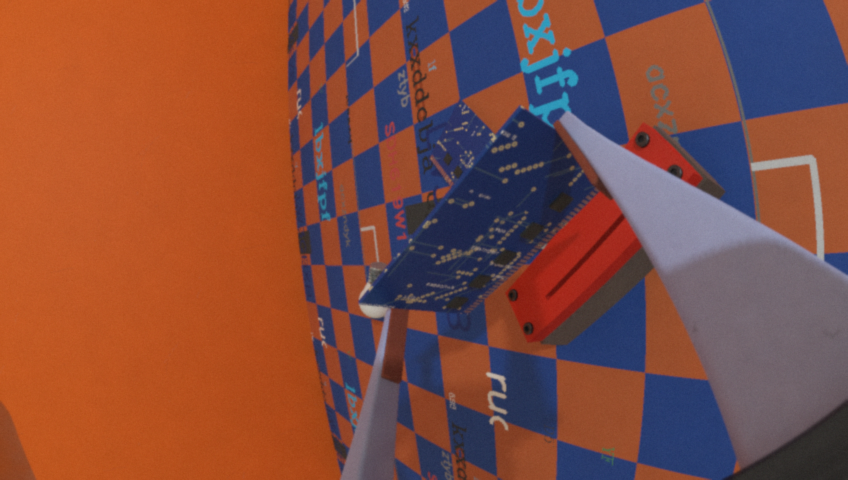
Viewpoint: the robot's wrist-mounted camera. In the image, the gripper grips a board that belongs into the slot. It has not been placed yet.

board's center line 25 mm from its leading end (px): (490,239)
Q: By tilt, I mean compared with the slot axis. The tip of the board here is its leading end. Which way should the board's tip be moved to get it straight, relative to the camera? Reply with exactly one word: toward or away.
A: toward
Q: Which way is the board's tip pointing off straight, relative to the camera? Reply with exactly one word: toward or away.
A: away
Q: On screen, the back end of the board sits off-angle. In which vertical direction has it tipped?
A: Up
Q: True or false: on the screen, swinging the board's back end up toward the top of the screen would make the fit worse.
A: True
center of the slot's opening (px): (600,241)
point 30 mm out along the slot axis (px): (554,236)
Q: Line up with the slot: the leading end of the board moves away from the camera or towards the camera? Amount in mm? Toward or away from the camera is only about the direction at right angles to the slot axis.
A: 3 mm towards
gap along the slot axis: 37 mm
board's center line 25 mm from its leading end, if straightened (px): (480,247)
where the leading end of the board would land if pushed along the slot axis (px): (593,256)
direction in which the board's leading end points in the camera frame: [0.78, 0.18, 0.59]
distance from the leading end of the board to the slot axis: 7 mm
